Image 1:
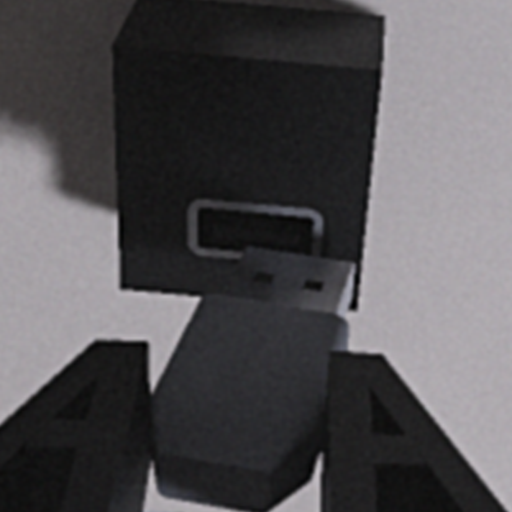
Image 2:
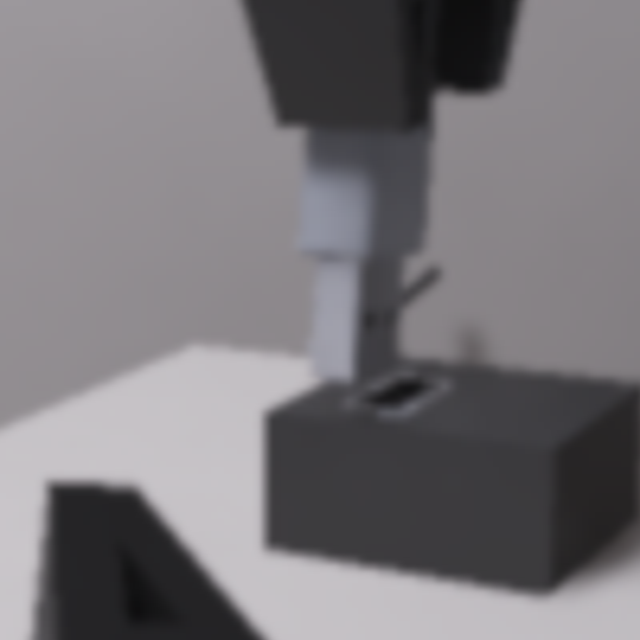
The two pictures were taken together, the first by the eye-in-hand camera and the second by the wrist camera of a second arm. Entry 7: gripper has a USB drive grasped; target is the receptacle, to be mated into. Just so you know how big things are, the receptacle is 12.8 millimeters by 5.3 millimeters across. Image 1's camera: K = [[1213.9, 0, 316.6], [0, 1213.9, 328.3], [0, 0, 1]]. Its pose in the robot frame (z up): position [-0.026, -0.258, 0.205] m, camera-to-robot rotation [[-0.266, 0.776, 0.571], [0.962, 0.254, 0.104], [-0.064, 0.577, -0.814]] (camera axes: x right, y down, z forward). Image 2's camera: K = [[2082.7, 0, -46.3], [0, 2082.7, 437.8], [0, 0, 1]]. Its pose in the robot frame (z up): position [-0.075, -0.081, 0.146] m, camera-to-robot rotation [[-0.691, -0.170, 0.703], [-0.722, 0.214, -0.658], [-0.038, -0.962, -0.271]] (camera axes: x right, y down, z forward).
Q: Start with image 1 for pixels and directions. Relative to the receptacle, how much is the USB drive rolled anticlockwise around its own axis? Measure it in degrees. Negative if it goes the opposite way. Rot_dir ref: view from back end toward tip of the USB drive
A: 1
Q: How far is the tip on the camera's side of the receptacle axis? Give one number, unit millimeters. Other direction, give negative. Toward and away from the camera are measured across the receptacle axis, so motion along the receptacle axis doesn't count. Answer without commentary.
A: -2.0
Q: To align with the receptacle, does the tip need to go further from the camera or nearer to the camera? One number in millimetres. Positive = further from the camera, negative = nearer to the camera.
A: -2.0
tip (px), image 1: [299, 271]
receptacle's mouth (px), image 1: [255, 232]
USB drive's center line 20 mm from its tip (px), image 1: [254, 381]
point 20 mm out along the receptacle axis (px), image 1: [232, 339]
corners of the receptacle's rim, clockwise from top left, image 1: [197, 206], [314, 217], [311, 258], [196, 247]
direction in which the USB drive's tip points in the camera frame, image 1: [0.20, -0.56, 0.80]
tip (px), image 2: [354, 374]
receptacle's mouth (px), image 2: [399, 393]
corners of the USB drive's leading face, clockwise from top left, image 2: [308, 377], [357, 367], [398, 371], [351, 382]
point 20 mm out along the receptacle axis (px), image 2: [403, 197]
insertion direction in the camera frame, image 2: [0.04, 0.96, 0.27]
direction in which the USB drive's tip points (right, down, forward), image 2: [-0.04, 0.99, 0.16]
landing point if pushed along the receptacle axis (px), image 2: [354, 402]
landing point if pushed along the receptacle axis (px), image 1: [301, 257]
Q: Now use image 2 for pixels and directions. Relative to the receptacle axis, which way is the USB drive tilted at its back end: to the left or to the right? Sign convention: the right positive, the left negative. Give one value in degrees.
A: 3
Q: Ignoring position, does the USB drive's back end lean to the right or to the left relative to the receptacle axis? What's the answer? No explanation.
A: right
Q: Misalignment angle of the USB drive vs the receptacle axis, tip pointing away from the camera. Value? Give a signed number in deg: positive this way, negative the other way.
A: -7
